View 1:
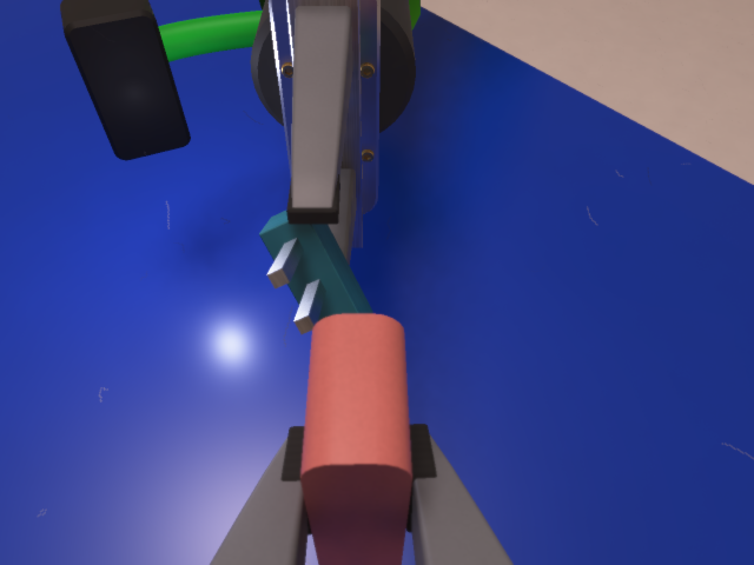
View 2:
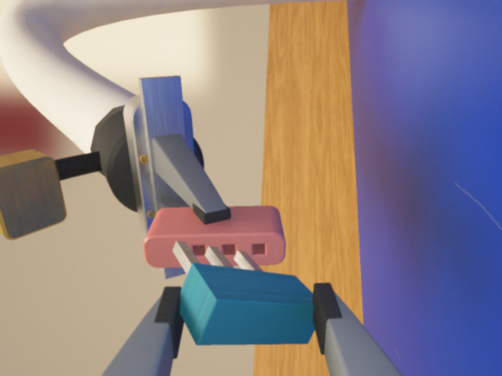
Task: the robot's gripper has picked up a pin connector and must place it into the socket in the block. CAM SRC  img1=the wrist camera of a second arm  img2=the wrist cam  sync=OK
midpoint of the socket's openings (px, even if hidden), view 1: (359, 416)
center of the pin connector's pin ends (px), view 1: (304, 325)
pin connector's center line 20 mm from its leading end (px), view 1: (315, 290)
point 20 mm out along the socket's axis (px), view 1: (360, 337)
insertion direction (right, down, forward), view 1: [0.01, 0.75, -0.67]
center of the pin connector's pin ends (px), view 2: (211, 251)
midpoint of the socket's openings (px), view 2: (229, 250)
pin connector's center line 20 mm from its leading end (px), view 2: (236, 284)
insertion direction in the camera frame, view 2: [-0.02, -0.38, 0.92]
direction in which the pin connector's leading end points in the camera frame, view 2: [-0.47, -0.37, 0.80]
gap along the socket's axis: 1.96 cm
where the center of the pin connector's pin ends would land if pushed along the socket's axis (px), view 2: (214, 224)
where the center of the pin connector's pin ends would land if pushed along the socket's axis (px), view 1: (297, 404)

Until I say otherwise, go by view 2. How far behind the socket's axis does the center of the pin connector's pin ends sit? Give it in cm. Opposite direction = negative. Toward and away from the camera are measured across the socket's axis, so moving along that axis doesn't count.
-1.14

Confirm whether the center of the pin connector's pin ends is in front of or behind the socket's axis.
in front

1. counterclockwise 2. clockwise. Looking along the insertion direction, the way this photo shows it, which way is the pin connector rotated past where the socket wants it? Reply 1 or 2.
2

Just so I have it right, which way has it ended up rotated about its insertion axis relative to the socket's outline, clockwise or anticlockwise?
Clockwise

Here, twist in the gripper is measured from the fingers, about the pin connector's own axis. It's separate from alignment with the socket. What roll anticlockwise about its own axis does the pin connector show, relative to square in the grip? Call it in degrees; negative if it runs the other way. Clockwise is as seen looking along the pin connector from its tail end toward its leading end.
-26

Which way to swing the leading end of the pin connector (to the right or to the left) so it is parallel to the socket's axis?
right

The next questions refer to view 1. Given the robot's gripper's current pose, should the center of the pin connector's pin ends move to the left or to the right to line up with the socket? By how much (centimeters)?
1.25 cm right

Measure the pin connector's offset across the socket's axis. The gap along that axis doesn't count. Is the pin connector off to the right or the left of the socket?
It's off to the left.

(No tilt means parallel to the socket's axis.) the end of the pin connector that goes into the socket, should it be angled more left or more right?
right

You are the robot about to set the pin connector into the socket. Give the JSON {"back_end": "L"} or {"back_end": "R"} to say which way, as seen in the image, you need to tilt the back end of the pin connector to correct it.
{"back_end": "L"}
